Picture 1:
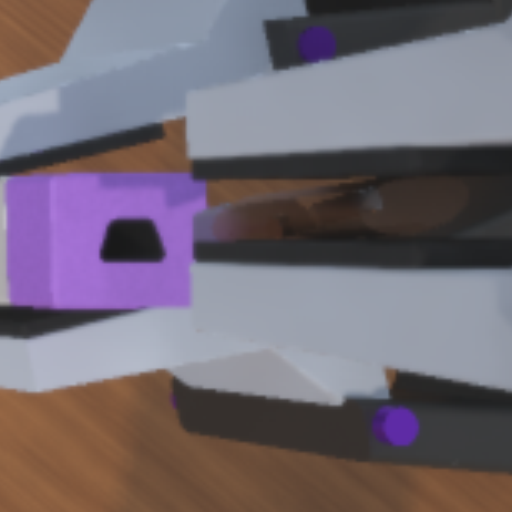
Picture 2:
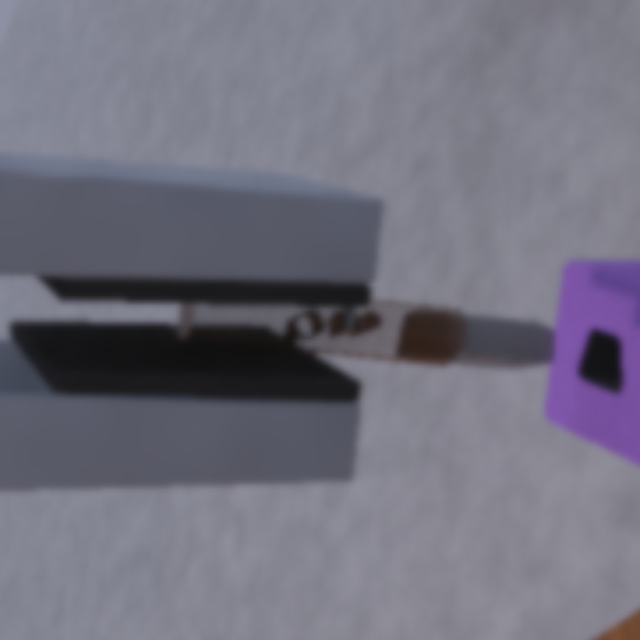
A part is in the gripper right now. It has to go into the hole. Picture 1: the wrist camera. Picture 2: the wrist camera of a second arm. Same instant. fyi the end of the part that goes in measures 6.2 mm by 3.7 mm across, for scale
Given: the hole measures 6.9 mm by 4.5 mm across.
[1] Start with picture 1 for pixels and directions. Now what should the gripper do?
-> Tilt the part's tail end 4 degrees toward the bottom of the picture and 8 degrees further from the camera, pivoting on its tip. Roll it 16 degrees clockwise, as seen from its tail end. Shift the part 2 mm toward the bottom of the picture and 4 mm nearer to the camera. Then push it straight in.
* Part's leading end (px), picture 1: (212, 225)
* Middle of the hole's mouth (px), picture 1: (132, 240)
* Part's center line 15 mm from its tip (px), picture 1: (312, 214)
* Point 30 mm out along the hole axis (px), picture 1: (374, 244)
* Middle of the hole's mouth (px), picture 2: (602, 359)
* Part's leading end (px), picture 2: (545, 347)
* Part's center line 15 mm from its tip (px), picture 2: (346, 326)
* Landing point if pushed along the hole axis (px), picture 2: (630, 349)
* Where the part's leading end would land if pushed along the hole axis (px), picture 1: (166, 225)
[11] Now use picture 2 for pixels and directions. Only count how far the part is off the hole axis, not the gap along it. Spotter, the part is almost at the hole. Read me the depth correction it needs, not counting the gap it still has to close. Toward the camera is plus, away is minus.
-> -4 mm
